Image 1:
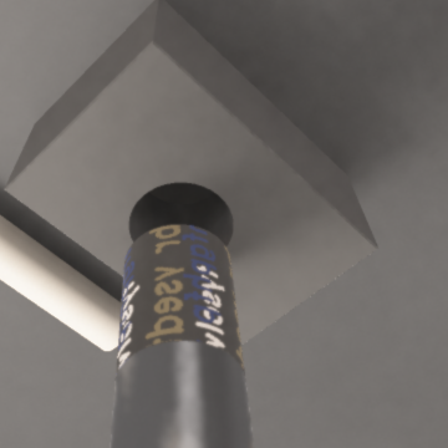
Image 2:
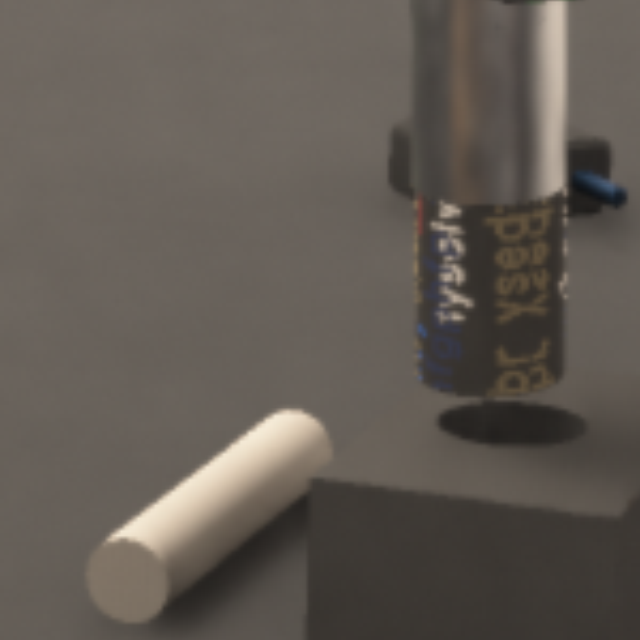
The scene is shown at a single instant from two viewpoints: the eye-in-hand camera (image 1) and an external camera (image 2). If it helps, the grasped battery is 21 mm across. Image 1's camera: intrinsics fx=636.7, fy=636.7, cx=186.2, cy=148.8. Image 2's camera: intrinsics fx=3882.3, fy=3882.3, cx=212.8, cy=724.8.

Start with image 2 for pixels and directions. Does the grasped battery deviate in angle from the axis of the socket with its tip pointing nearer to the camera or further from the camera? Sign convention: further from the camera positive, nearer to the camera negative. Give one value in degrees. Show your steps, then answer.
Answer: If it were straight, the grasped battery would be seen about 73° from end-on
It's seen about 70° from end-on
Its rear end leans 73 - 70 = 3° nearer to the camera, so its tip points further from the camera
Answer: 3

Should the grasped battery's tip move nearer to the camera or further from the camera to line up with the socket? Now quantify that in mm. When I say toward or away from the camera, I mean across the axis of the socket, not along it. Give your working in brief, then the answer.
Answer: Image 2: tip at (490, 374), socket at (512, 423)
Image 1: tip at (177, 264), socket at (181, 226)
Let g be the gap along the axis, d the offset away from image 2's camera, and s the offset to the right in image 2
s ≈ -3.5 mm
In image 2 it looks 6.9 mm out along the axis: 0.95 g + 0.3 d = 6.9
In image 1 it looks -0.6 mm across the axis (right is positive): -0.89 d + 0.46 s = -0.6
Solving: g = 7.6 mm, d = -1.1 mm
Answer: 1.1 mm further

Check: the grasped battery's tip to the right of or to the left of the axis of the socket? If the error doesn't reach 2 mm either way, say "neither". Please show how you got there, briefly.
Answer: Tip at (490, 374), socket at (512, 423)
Gap along the axis ≈ 7.5 mm
Pushed straight in, it lands at (487, 425)
Its miss has a component of 24.5 px to the left
Scale that way ≈ 7.05 px/mm
Offset = 24.5 / 7.05 = 3.5 mm
Answer: Left

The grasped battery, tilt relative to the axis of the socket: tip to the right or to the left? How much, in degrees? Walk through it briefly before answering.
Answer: Tip at (490, 374)
50 mm back along its center line: (487, 26)
If it were straight, that would be at (506, 22)
The difference has a component of 18.6 px to the left
At about 7.35 px/mm, that's 18.6 / 7.35 = 2.5 mm
Its rear end leans asin(2.5 / 50) = 3° that way, so its tip points to the right
Answer: 3 degrees right

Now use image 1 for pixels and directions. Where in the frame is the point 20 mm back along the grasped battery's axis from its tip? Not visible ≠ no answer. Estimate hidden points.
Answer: (179, 345)

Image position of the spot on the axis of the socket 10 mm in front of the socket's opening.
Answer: (180, 257)

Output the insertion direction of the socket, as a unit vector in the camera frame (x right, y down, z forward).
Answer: [0.00, -0.48, 0.88]

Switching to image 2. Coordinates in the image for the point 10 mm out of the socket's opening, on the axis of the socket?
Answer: (515, 356)

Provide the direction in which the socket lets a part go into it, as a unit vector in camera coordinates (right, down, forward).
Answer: [-0.02, 0.93, 0.37]

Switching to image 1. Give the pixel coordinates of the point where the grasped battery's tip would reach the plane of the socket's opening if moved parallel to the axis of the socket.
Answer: (178, 241)
